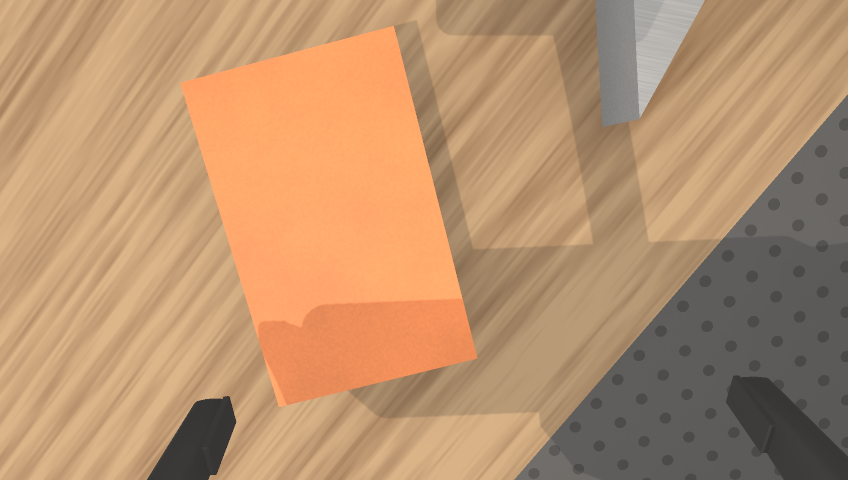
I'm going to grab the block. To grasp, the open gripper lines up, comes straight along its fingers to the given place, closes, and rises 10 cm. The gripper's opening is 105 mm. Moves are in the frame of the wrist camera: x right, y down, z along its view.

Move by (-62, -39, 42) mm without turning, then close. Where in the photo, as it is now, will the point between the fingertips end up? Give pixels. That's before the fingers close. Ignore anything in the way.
(250, 221)

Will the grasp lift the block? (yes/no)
no

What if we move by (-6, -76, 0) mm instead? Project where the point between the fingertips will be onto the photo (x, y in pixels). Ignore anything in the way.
(452, 40)

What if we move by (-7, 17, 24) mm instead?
(445, 439)

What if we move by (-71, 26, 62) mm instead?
(242, 424)

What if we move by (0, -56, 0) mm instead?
(482, 132)

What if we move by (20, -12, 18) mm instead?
(554, 329)

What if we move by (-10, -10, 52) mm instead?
(430, 315)
